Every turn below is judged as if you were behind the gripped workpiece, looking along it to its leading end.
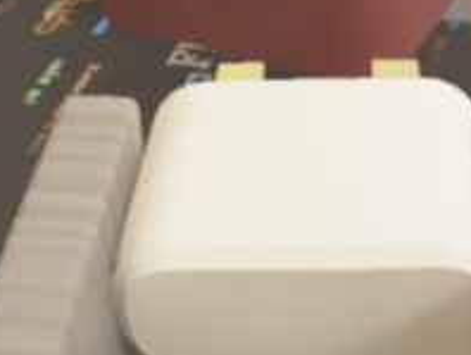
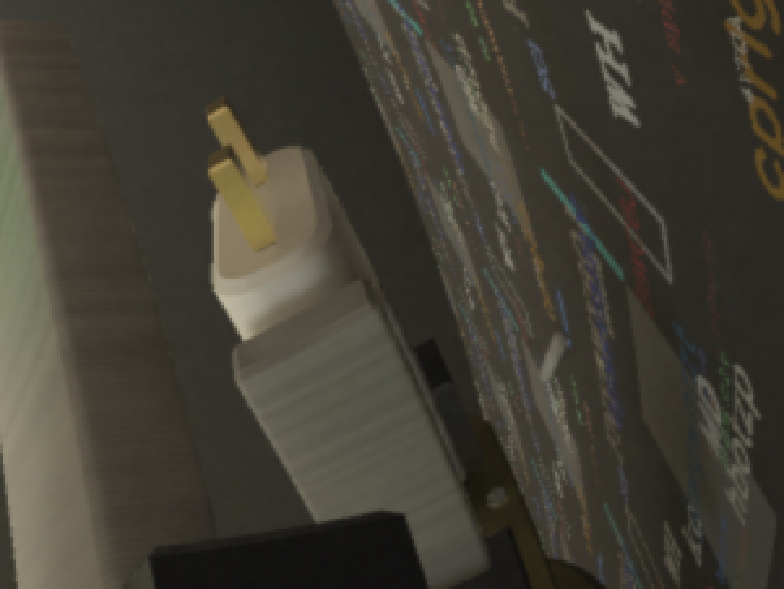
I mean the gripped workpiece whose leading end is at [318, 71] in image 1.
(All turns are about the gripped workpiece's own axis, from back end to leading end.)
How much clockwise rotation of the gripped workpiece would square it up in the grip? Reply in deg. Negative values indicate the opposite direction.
4
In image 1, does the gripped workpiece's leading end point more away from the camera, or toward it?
Away
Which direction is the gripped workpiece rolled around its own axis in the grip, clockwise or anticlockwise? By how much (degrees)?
4° anticlockwise
